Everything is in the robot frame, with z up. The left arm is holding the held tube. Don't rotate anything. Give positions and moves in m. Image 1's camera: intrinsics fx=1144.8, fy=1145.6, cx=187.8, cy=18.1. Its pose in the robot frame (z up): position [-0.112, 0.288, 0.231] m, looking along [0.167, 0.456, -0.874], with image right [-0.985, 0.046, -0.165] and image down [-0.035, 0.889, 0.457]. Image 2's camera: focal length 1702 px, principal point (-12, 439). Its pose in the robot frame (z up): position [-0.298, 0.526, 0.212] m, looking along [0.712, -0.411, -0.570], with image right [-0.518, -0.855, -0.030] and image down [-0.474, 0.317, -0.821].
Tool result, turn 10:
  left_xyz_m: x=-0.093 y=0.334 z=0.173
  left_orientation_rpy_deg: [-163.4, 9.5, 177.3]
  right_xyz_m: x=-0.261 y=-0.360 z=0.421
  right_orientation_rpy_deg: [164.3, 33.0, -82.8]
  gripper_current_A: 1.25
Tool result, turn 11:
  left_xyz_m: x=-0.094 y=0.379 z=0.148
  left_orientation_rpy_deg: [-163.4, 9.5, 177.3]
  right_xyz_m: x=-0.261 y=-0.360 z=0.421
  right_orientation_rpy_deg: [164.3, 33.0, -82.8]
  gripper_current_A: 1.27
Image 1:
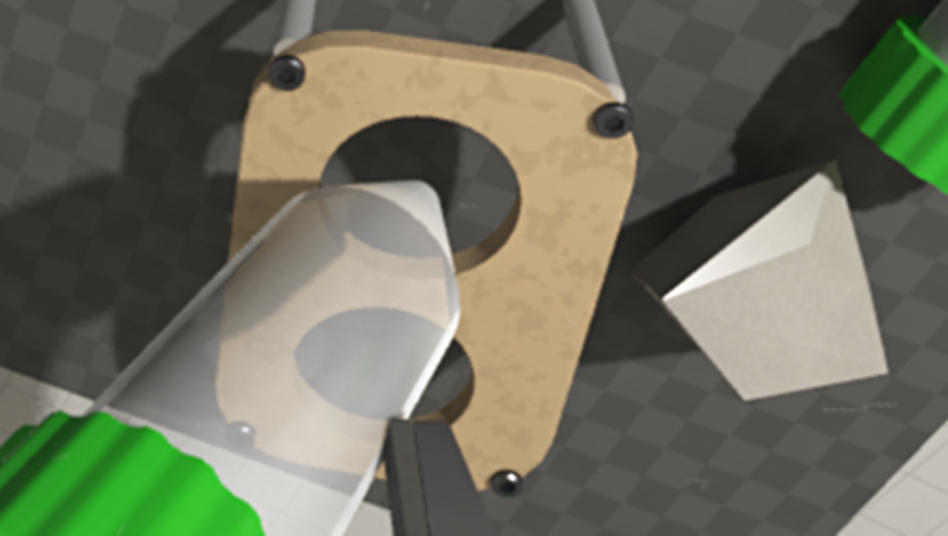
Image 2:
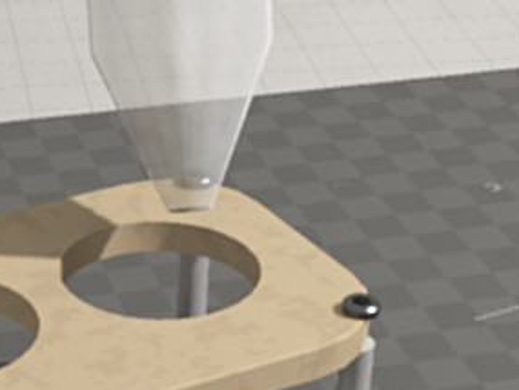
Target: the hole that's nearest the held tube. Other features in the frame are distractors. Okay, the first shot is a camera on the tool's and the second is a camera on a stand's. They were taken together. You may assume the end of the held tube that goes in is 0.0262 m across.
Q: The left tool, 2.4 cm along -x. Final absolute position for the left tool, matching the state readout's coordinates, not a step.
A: x=-0.118 y=0.379 z=0.148
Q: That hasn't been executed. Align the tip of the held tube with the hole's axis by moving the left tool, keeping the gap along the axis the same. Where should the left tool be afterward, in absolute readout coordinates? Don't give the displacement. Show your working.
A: Now at x=-0.094 y=0.379 z=0.148
Move by x=0.000 y=0.006 z=0.000
x: -0.094 + 0.000 = -0.094
y: 0.379 + 0.006 = 0.385
z: 0.148 + 0.000 = 0.148
Final answer: x=-0.094 y=0.385 z=0.148
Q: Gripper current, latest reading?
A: 1.27 A
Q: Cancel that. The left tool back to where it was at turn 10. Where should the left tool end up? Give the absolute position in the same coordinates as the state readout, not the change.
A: x=-0.093 y=0.334 z=0.173
